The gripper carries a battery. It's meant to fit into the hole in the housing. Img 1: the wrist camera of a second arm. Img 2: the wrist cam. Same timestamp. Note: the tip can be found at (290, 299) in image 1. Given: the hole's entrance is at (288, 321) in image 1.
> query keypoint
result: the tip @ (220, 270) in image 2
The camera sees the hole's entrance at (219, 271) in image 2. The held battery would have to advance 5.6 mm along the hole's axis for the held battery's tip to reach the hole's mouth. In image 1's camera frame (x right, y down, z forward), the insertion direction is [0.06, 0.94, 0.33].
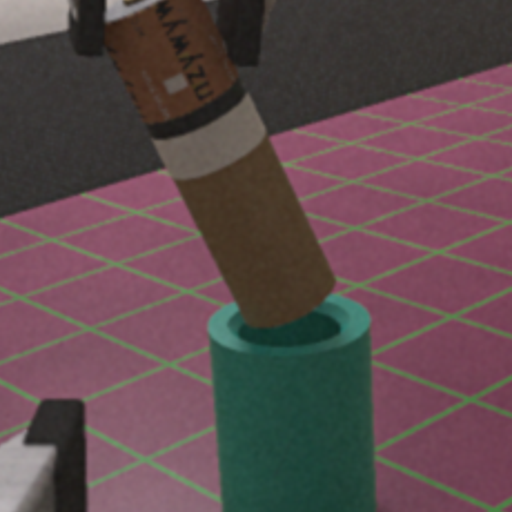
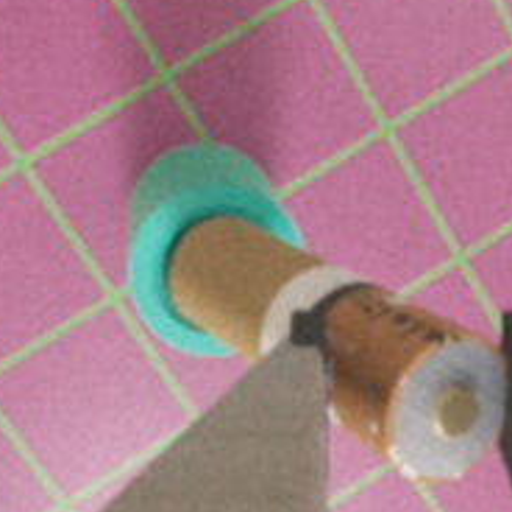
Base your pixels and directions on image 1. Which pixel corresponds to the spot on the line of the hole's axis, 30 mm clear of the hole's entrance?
(281, 185)

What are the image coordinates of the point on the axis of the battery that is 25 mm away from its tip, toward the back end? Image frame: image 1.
(240, 198)

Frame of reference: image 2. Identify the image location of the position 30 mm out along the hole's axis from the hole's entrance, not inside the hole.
(233, 323)

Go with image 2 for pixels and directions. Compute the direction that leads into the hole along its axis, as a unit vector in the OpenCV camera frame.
[-0.17, -0.20, 0.97]

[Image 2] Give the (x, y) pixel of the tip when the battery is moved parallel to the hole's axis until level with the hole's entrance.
(217, 262)

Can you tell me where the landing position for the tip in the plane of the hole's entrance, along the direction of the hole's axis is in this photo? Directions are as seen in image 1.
(291, 324)

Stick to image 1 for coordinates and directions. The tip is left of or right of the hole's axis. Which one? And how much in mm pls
0.5 mm right

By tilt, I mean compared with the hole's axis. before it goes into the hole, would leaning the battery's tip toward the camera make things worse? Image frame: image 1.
no

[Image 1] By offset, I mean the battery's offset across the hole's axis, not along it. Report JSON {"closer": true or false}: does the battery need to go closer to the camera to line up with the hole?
{"closer": false}

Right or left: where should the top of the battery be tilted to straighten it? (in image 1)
right

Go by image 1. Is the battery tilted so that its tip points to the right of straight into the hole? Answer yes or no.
yes

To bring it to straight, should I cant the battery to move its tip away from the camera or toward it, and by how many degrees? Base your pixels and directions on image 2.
Tip away from the camera, 6°

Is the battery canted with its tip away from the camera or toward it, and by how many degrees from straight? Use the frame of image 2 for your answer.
Tip toward the camera, 6°
